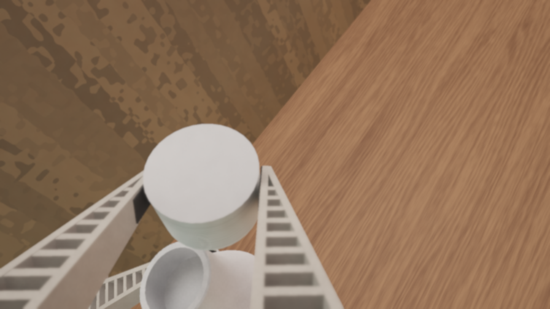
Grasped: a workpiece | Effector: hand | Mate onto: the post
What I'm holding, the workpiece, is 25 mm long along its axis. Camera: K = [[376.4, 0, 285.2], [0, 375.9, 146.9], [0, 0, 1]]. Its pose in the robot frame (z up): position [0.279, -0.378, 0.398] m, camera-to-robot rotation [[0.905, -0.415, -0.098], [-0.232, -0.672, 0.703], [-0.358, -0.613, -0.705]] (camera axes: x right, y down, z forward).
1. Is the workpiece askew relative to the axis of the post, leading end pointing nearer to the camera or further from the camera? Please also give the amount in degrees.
Further, 18 degrees

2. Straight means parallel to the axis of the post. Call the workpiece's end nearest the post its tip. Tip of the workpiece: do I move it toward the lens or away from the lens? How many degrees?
Toward the lens, 18°
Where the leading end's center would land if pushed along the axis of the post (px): (228, 215)

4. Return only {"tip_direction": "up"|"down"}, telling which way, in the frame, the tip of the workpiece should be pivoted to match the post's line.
{"tip_direction": "up"}

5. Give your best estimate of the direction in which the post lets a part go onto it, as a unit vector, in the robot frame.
[0.02, 0.12, -0.99]
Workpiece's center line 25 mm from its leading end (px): (202, 169)

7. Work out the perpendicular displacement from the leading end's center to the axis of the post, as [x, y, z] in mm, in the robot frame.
[-28.2, -16.8, -2.6]

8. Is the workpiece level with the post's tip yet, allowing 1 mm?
No

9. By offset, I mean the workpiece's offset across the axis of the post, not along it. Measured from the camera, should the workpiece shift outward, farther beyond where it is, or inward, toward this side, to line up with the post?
Outward

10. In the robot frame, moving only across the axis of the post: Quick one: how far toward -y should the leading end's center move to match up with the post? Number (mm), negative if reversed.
16.8
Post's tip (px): (173, 280)
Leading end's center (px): (212, 202)
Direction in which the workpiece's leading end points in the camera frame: [-0.02, 0.56, 0.83]
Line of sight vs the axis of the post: 38 degrees
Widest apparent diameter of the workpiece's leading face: 100 px
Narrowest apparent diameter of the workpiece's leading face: 87 px
